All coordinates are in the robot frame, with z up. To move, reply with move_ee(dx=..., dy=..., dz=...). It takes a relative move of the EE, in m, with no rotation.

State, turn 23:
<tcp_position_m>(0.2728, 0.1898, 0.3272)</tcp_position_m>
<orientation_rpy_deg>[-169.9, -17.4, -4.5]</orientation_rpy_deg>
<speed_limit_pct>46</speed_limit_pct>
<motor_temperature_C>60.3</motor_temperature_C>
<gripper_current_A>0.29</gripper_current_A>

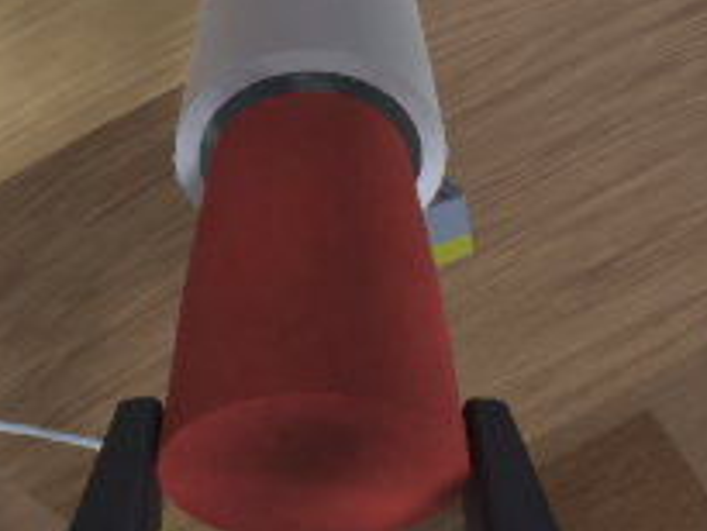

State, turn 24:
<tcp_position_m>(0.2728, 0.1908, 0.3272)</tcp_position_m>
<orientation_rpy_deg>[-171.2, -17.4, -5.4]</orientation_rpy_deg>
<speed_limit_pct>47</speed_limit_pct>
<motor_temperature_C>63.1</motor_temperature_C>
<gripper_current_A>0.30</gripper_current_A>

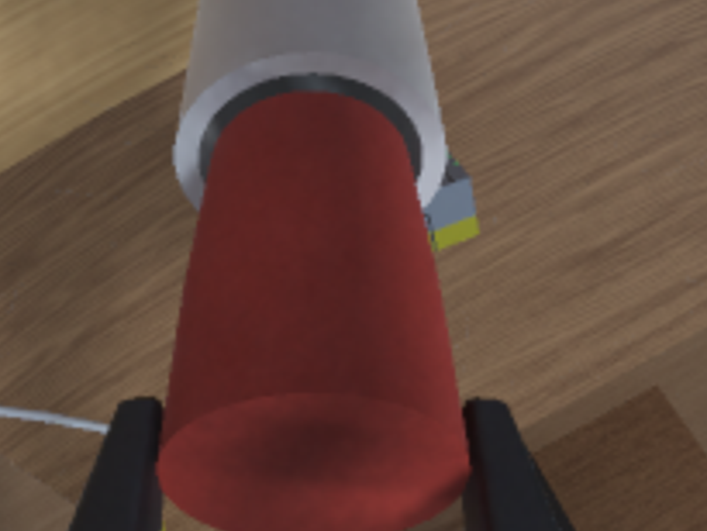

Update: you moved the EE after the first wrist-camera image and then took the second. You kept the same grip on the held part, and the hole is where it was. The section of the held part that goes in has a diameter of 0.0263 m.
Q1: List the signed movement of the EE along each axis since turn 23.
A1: (0.0000, 0.0010, 0.0000)
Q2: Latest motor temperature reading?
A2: 63.1 C
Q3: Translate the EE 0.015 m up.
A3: move_ee(dx=0.0000, dy=0.0000, dz=0.0150)
